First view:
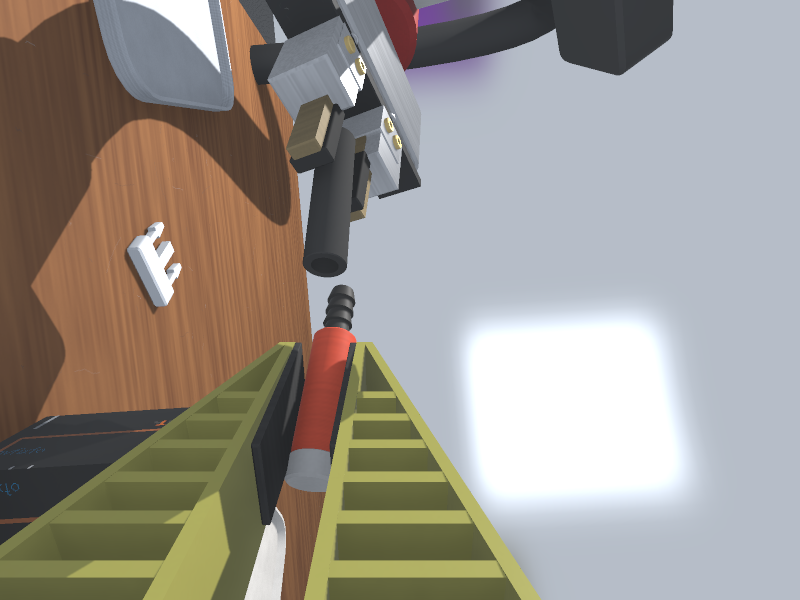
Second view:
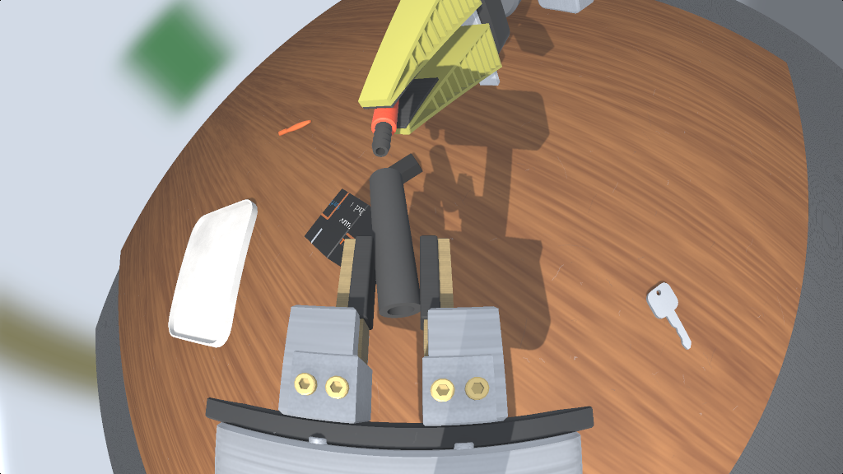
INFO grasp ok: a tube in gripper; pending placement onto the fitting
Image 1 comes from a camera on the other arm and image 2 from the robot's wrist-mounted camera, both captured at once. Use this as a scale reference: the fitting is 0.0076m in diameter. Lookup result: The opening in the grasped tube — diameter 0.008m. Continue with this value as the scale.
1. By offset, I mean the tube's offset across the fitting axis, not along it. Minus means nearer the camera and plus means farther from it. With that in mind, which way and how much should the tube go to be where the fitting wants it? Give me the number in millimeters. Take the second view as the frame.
-5.6 mm

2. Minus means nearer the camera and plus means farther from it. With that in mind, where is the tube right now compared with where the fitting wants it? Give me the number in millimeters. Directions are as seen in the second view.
+5.6 mm

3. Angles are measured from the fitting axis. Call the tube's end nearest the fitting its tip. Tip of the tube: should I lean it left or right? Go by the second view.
Right.
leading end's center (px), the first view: [324, 265]
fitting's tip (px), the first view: [343, 291]
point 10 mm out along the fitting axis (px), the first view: [347, 264]
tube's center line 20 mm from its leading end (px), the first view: [329, 212]
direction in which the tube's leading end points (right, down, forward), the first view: [0.00, 0.86, -0.51]
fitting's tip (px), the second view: [380, 151]
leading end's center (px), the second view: [385, 179]
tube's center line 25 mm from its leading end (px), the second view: [391, 232]
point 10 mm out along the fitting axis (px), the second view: [378, 168]
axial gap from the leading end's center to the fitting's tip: 9.5 mm
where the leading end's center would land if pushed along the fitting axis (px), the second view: [387, 162]
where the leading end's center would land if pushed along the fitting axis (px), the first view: [319, 291]
